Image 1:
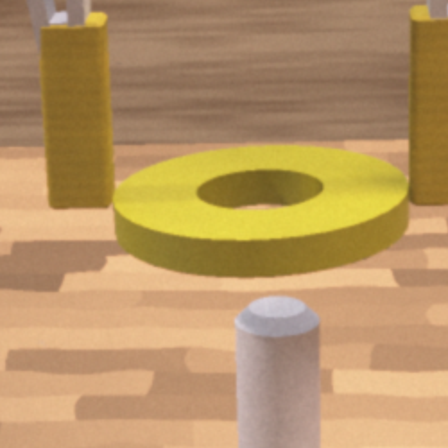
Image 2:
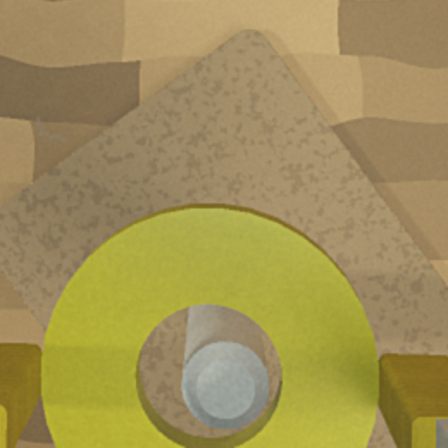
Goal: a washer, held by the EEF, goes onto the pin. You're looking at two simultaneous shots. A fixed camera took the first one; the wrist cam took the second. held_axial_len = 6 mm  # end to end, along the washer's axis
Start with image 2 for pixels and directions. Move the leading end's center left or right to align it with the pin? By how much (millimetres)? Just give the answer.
right, 2 mm

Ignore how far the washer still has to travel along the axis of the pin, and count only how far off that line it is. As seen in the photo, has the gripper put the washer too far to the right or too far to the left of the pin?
It has put it too far to the left.

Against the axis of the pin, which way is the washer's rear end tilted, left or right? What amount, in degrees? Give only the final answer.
left, 2°

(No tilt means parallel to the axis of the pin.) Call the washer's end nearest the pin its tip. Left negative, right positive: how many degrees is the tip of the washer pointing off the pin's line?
2°

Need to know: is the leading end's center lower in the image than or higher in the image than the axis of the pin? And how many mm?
higher, 6 mm

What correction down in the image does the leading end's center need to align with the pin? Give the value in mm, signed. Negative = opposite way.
6
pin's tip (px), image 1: (277, 306)
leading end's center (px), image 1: (261, 225)
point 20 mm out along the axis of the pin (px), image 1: (274, 171)
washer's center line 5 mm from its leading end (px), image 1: (259, 192)
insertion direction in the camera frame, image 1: [0.04, 0.94, 0.34]
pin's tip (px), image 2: (225, 389)
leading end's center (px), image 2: (210, 366)
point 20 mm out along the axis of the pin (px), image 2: (227, 436)
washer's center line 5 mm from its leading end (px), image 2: (208, 376)
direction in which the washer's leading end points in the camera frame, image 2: [0.06, 0.02, 1.00]
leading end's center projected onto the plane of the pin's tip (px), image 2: (210, 346)
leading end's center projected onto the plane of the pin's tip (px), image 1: (262, 292)
